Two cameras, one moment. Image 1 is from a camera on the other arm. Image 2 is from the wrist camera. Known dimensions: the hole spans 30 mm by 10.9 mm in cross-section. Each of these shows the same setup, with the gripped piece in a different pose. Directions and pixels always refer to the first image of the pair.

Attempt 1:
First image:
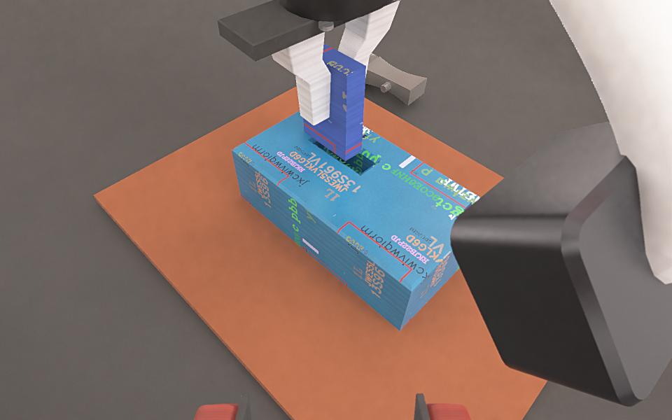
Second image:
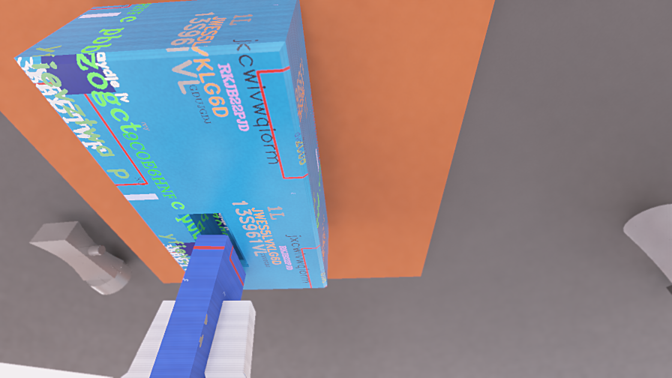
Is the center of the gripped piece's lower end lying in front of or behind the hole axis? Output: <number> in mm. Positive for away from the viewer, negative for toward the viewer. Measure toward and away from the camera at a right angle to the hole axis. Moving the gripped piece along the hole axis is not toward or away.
+4.7

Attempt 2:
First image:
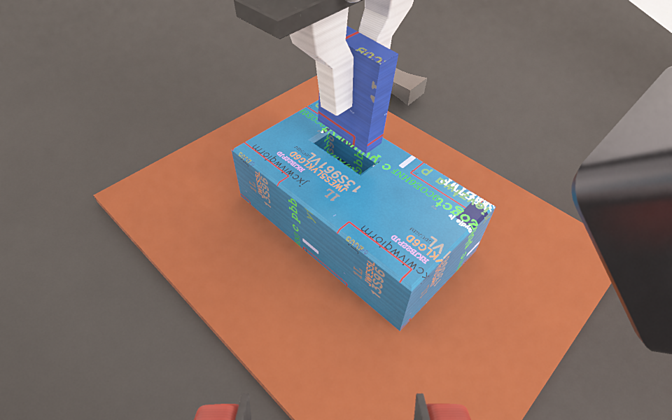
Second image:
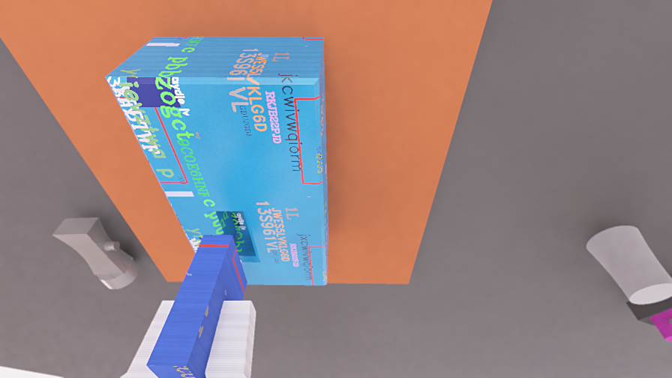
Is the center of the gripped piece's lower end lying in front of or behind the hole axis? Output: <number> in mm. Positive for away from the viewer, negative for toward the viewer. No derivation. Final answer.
-1.6

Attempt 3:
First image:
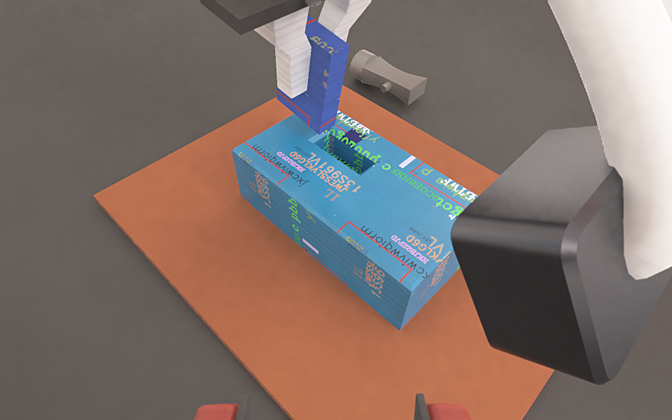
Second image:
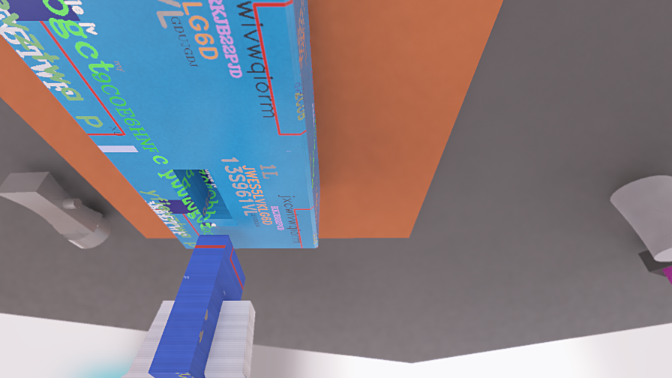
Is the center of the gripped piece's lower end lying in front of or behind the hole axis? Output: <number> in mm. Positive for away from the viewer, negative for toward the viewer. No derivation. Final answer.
+15.0
